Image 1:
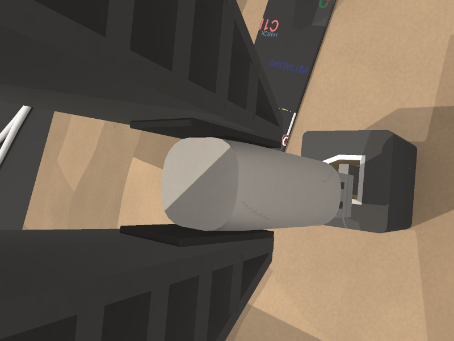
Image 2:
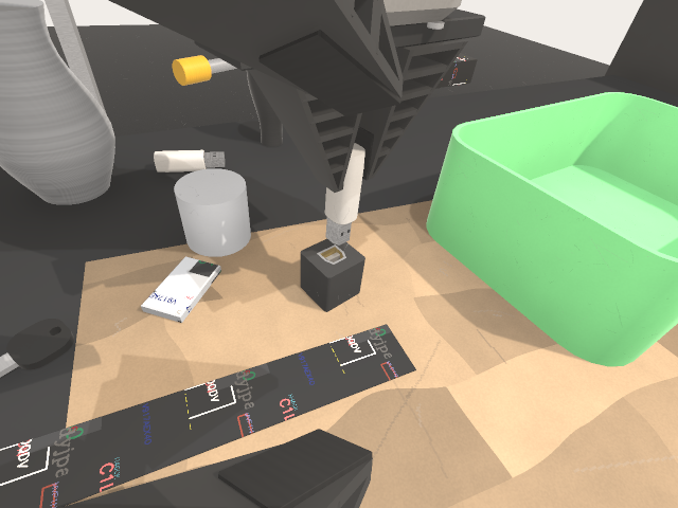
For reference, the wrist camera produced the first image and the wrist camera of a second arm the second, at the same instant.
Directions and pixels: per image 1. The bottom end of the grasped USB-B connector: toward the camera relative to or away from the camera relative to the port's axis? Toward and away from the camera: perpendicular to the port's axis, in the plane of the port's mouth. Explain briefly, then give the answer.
Image 1: tip at (334, 194), port at (341, 178)
Image 2: tip at (338, 238), port at (333, 255)
Let g be the gap along the axis, d the offset away from image 1's camera, and s the offset downward in image 1
s ≈ 3.5 mm
In image 1 it looks 0.7 mm out along the axis: 0.37 g + 0.93 d - 0.05 s = 0.7
In image 2 it looks 7.0 mm out along the axis: 0.75 g - 0.51 d + 0.43 s = 7.0
Solving: g = 6.3 mm, d = -1.6 mm
Final answer: Toward
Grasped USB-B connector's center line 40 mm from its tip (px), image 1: (200, 183)
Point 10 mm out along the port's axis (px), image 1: (321, 175)
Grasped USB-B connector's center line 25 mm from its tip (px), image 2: (343, 187)
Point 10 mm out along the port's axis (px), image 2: (334, 236)
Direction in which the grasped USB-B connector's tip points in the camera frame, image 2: [-0.08, 0.74, 0.66]
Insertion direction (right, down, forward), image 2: [-0.08, 0.75, 0.66]
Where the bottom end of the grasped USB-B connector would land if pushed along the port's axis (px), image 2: (337, 250)
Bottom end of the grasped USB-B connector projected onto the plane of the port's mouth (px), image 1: (346, 195)
